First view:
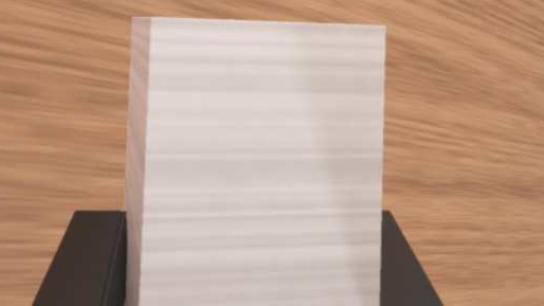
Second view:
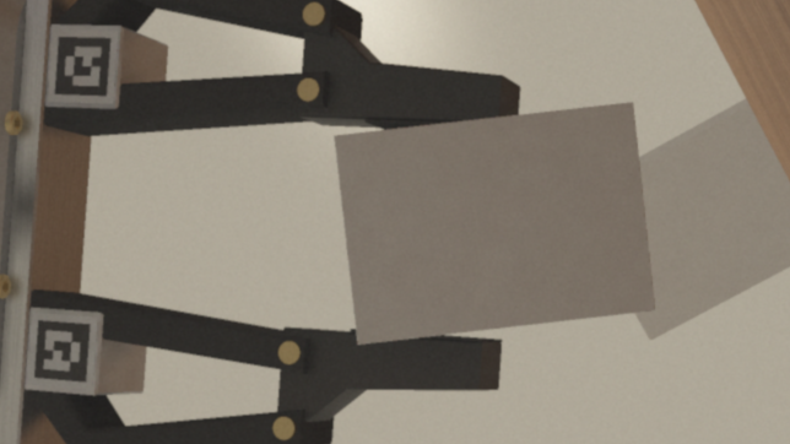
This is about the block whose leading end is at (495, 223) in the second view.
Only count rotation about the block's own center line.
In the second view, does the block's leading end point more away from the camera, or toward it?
Toward

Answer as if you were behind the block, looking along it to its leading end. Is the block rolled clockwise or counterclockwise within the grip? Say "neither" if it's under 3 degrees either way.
Clockwise

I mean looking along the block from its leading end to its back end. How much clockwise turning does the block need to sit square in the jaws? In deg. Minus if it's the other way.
11

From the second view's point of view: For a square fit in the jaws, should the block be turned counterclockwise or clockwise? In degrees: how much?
11 degrees clockwise
